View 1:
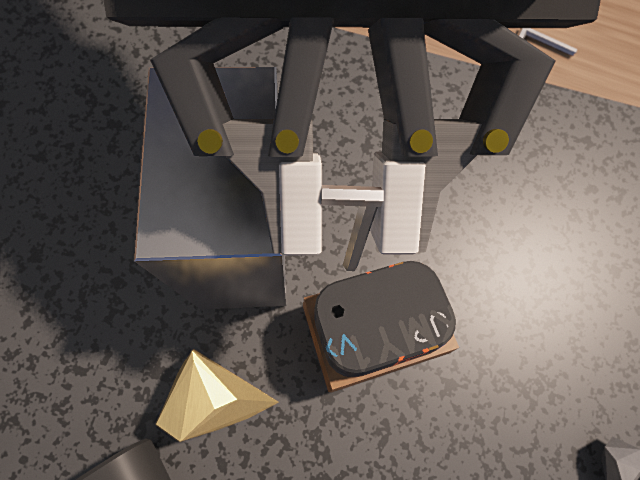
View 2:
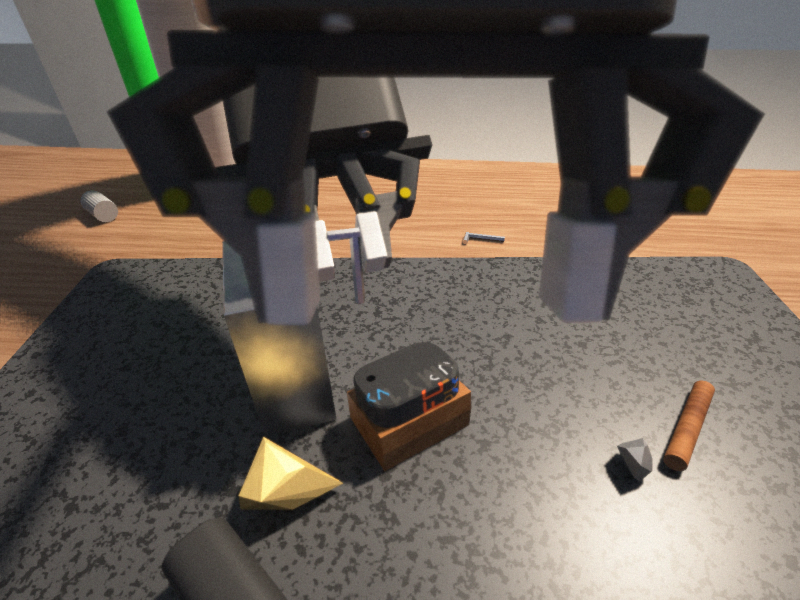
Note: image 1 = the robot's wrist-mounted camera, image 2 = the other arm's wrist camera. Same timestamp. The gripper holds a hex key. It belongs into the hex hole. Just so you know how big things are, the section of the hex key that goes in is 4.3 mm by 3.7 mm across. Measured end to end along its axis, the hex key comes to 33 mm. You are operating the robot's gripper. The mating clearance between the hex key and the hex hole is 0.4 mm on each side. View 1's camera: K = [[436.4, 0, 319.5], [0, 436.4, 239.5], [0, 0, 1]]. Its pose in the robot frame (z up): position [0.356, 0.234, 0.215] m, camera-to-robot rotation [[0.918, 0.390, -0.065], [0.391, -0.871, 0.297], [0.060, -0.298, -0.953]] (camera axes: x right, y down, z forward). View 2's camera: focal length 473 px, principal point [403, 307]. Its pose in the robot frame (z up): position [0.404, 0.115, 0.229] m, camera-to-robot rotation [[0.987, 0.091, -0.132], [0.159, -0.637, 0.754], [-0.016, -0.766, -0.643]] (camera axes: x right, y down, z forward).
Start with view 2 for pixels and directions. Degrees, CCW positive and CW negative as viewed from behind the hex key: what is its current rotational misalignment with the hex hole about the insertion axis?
-16°
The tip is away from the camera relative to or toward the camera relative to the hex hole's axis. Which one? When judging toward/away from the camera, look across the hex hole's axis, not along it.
Away
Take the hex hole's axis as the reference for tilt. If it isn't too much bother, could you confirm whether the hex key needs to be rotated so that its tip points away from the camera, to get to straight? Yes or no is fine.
Yes
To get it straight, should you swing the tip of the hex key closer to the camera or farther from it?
farther
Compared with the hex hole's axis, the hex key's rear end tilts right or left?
Right
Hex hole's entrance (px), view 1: [337, 311]
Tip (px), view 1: [350, 265]
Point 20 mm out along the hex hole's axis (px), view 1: [341, 294]
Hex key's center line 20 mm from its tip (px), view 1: [362, 224]
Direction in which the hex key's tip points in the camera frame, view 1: [-0.09, 0.53, 0.84]
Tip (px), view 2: [360, 302]
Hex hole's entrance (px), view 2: [370, 378]
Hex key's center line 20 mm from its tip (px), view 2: [356, 258]
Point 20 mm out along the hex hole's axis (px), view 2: [365, 345]
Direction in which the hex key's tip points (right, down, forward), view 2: [0.05, 0.90, 0.43]
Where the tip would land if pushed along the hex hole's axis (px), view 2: [372, 376]
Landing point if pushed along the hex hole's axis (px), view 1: [340, 308]
